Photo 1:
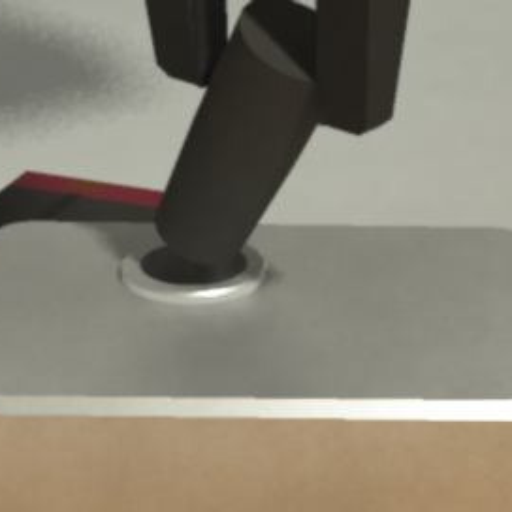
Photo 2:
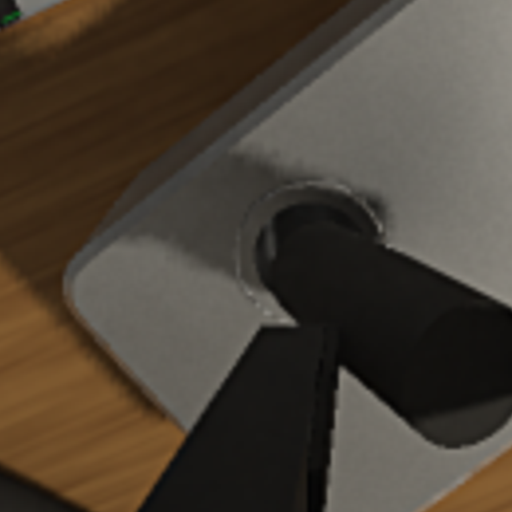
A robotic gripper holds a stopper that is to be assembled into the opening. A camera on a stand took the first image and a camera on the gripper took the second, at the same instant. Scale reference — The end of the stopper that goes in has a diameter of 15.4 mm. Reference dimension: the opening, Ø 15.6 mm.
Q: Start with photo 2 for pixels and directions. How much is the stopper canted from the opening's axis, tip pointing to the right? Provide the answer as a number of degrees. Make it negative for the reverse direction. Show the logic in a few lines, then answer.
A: Tip at [316, 270]
30 mm back along its center line: [433, 349]
If it were straight, that would be at [297, 370]
The difference has a component of 131.0 px to the right
At about 9.17 px/mm, that's 131.0 / 9.17 = 14.3 mm
Its rear end leans asin(14.3 / 30) = 28° that way, so its tip points to the left
=> -28

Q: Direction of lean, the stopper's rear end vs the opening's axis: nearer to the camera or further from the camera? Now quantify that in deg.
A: 8 degrees nearer
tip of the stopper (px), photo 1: [198, 231]
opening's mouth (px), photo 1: [193, 263]
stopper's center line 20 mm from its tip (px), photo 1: [248, 132]
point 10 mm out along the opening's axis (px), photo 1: [191, 199]
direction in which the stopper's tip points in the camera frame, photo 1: [-0.41, 0.62, 0.66]
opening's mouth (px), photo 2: [311, 256]
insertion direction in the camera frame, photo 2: [0.00, -0.20, 0.98]
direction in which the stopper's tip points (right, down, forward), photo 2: [-0.49, -0.15, 0.86]
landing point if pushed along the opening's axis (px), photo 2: [318, 256]
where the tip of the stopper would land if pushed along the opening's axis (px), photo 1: [199, 264]

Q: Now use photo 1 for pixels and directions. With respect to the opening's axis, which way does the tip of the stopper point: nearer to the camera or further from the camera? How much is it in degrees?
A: 20 degrees further
